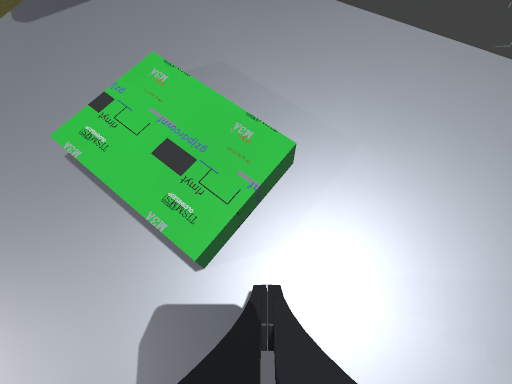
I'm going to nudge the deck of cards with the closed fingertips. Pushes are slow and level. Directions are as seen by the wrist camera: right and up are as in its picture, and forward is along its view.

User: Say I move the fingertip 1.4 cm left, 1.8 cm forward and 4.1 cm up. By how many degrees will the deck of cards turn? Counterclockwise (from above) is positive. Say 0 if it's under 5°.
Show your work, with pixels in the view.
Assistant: The push goes from [267, 294] to [233, 188].
In the view, it goes mostly up.
The center of mass is at [176, 150].
The push's line passes right of the center of mass.
Pushing up, right of the center of mass, turns it counterclockwise.
Answer: 8
